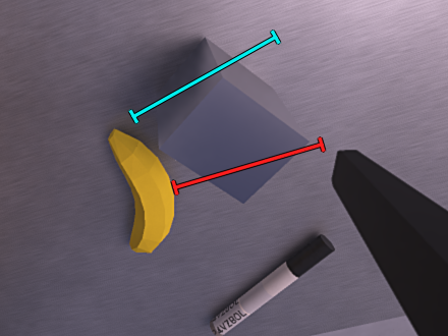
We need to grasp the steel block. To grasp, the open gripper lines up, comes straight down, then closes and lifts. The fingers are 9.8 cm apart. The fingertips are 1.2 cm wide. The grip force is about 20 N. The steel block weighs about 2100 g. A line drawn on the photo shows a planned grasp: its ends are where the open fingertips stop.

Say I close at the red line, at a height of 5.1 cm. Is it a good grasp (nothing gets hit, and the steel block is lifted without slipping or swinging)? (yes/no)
no
